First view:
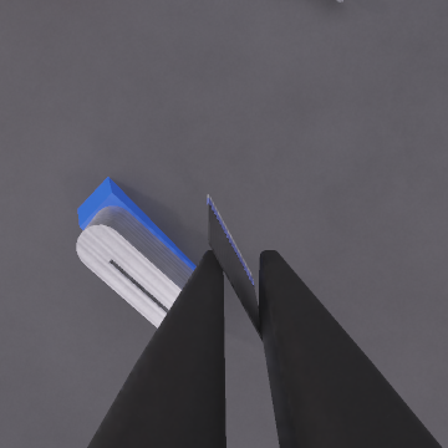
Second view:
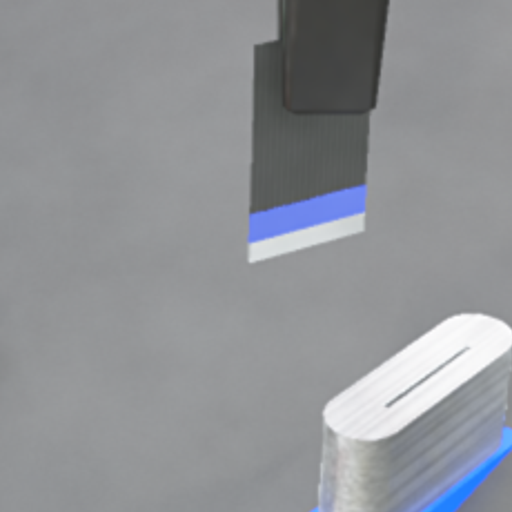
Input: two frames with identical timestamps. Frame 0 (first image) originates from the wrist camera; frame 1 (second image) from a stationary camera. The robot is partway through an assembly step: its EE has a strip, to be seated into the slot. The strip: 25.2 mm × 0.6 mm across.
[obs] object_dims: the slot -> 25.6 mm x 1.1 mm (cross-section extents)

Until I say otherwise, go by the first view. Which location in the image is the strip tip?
(229, 235)

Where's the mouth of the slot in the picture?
(142, 290)

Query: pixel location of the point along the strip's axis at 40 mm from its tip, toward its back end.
(237, 289)

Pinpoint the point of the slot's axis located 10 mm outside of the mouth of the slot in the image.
(138, 302)

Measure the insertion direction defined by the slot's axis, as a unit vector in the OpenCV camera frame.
[0.01, -0.28, 0.96]

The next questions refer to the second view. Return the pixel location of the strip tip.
(306, 245)

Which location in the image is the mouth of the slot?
(428, 374)

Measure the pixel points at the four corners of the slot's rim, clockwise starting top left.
(383, 404), (466, 344), (471, 346), (387, 406)

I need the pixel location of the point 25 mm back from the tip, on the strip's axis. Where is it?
(312, 125)

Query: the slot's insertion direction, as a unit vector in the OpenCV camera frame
[-0.06, 0.87, 0.49]

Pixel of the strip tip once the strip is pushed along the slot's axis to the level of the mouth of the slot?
(304, 300)

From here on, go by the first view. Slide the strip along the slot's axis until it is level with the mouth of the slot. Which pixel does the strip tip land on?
(229, 223)

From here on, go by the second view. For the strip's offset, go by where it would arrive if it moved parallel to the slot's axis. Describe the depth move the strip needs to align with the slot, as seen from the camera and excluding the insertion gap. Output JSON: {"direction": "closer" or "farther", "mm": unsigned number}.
{"direction": "closer", "mm": 22.2}

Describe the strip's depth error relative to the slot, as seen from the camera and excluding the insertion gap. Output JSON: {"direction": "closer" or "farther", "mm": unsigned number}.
{"direction": "farther", "mm": 22.2}

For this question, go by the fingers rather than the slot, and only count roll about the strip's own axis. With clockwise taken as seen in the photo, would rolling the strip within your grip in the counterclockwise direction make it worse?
Yes

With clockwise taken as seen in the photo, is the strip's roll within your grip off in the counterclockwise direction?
Yes

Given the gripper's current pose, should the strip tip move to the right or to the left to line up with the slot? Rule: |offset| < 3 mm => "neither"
Right

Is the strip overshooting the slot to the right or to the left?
left

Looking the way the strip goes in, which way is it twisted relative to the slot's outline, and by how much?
Clockwise, 18.4°

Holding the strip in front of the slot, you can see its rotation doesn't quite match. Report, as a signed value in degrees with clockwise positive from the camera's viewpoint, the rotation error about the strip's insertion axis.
+18.4 degrees

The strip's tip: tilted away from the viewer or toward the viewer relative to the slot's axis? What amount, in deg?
Toward, 1.3 degrees

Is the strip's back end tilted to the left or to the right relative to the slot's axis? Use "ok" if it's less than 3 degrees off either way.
ok
